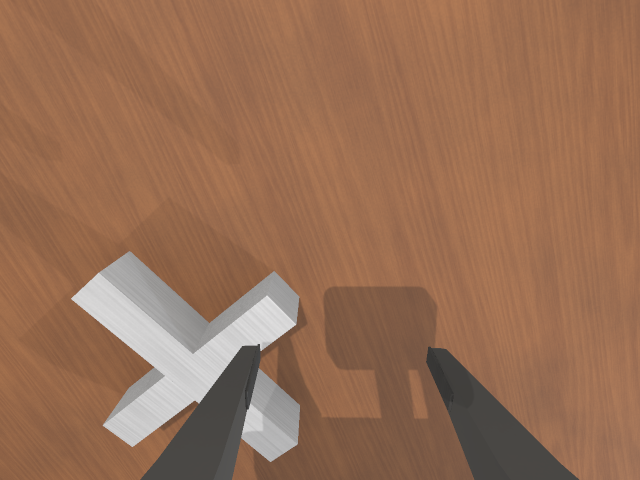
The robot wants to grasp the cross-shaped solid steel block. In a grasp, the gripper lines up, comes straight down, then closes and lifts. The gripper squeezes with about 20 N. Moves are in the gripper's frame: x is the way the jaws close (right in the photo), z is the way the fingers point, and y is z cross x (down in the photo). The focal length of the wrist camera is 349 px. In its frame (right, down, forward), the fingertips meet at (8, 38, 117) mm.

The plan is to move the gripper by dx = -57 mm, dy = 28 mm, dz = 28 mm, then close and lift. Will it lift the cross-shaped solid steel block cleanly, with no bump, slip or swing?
Yes

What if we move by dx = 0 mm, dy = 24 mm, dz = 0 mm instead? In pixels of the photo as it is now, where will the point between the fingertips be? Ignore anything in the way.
(341, 408)

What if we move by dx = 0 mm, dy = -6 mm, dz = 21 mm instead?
(340, 304)

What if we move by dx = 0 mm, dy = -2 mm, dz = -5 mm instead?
(346, 356)

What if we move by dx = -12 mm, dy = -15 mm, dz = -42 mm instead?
(301, 421)

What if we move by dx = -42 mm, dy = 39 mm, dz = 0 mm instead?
(227, 438)
